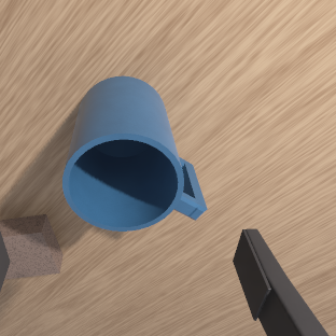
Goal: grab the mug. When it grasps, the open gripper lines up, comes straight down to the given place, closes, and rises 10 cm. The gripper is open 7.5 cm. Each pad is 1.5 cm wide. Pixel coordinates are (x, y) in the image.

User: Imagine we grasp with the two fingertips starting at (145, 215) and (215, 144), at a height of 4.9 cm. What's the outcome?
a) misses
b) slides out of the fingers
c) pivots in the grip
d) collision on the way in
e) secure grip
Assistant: e
